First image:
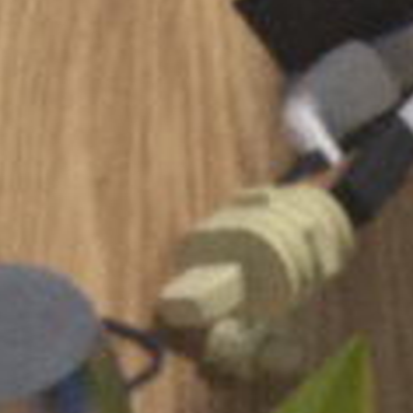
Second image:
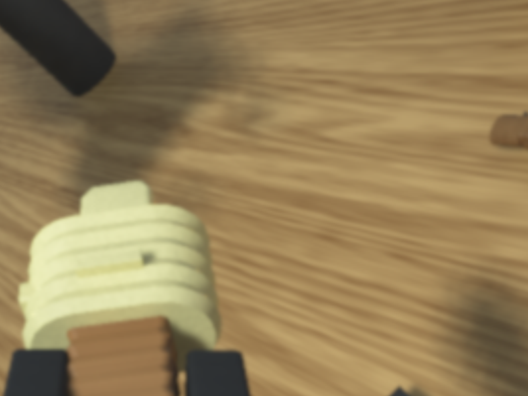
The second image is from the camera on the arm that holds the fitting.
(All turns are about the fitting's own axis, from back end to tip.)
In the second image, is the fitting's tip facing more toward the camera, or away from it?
away
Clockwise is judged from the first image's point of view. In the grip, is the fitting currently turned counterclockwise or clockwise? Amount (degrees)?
clockwise, 10°
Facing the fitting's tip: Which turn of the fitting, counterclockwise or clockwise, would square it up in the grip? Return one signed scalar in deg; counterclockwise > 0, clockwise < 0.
10
